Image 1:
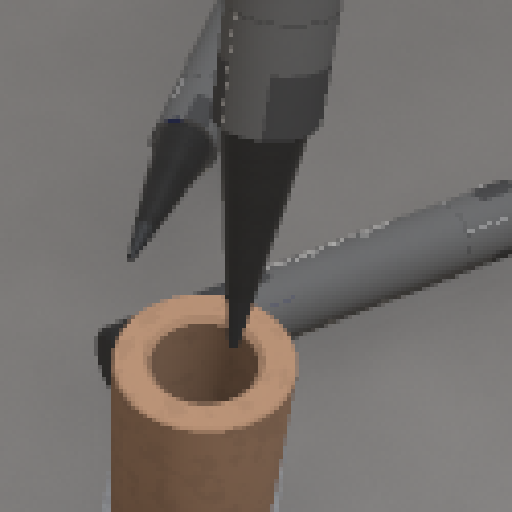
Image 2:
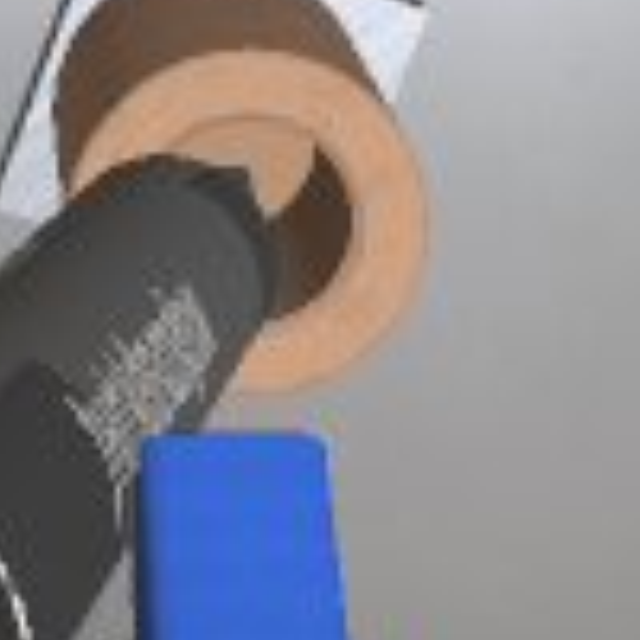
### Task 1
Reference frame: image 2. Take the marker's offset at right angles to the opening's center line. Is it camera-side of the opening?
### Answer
Yes.
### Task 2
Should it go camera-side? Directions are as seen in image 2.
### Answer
No.
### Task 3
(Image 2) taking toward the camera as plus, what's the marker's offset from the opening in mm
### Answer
+4.5 mm
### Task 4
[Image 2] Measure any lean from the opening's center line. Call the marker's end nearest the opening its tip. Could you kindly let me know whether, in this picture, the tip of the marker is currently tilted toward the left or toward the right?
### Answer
The tip is tilted toward the right.
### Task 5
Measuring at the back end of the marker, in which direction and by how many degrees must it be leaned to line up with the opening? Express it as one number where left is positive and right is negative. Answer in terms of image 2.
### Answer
-11°
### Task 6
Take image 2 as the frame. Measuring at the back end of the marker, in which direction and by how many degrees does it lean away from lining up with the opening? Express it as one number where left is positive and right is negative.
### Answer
+11°
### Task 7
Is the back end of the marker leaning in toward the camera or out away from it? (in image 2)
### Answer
toward
